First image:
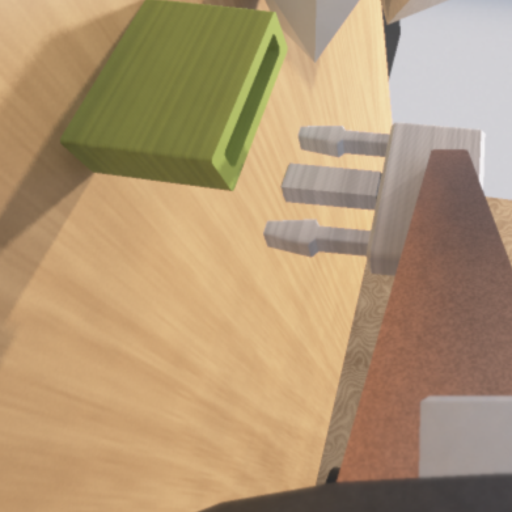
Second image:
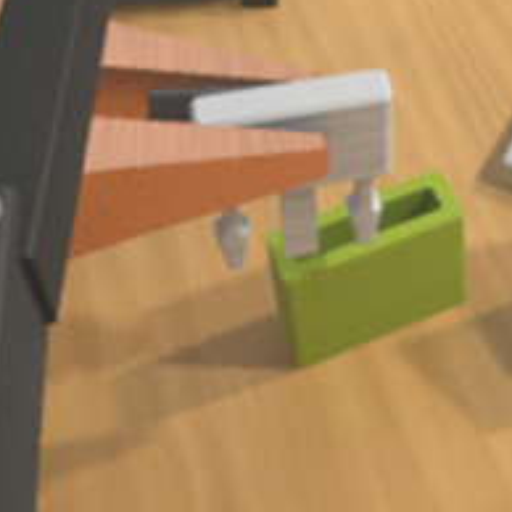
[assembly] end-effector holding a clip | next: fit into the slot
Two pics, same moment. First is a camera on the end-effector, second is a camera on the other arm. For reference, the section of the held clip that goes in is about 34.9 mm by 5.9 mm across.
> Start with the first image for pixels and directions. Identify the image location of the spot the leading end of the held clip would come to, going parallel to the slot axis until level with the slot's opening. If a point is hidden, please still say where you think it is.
(239, 176)
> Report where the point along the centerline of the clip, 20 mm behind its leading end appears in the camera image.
(370, 190)
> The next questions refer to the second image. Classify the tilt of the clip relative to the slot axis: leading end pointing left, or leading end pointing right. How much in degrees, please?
3.0 degrees left
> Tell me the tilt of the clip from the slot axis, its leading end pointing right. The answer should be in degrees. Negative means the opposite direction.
-3.0
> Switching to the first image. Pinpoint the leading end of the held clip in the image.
(285, 182)
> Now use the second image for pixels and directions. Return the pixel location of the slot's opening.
(365, 223)
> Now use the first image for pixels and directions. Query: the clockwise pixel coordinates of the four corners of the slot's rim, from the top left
(273, 31), (280, 50), (233, 170), (223, 154)
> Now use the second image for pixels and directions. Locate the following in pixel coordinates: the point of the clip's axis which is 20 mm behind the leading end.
(296, 184)
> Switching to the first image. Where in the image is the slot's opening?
(254, 97)
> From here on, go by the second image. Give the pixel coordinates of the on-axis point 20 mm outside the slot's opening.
(360, 165)
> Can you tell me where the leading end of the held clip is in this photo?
(300, 245)
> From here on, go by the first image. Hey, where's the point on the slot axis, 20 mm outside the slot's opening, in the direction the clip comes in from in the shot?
(335, 107)
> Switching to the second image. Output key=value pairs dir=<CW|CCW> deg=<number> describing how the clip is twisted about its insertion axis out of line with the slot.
dir=CW deg=10.3
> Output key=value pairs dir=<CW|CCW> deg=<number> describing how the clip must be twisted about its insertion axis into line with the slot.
dir=CCW deg=10.3
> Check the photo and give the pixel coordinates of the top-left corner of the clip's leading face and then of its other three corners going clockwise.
(225, 248), (368, 221), (374, 243), (228, 270)
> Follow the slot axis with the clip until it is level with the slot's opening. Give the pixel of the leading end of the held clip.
(304, 277)
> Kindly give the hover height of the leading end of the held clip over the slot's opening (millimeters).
11
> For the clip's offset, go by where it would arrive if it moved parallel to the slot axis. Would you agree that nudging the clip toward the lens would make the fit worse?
Yes
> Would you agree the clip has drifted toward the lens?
Yes
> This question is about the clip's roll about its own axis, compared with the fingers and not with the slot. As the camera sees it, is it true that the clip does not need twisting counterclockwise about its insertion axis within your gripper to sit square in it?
Yes
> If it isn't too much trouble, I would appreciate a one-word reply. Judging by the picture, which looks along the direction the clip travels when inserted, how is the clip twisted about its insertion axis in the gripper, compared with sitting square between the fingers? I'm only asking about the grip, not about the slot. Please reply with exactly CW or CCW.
CCW
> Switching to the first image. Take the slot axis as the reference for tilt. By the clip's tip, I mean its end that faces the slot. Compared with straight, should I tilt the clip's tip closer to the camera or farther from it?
Farther from the camera.
